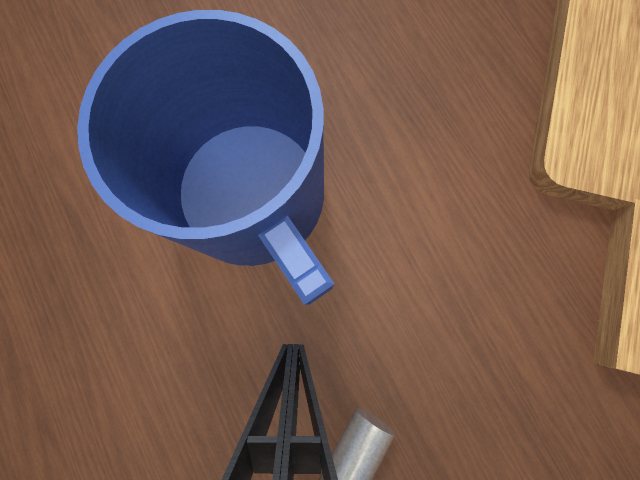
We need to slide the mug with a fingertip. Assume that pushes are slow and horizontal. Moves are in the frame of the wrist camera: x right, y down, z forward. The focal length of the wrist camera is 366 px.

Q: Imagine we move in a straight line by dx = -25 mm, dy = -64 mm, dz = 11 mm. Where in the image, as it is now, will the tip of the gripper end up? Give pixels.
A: (225, 164)

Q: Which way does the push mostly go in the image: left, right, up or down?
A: up

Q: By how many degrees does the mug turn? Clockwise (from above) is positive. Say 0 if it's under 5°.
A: 0
